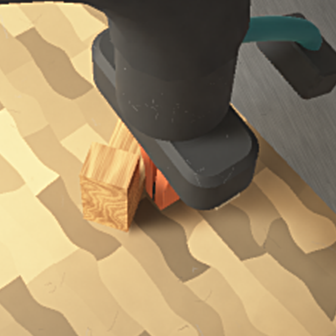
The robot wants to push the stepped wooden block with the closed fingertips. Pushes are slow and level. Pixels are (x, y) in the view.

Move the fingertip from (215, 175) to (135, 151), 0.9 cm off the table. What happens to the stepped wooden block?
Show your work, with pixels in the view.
In the view, it goes mostly left.
The center of mass is at (118, 174). Projected to the push's height, it's at (118, 184).
The push's line passes above the center of mass.
Pushing left, above the center of mass, turns it counterclockwise.
Answer: It slides, and turns counterclockwise by about 35° (seen from above).
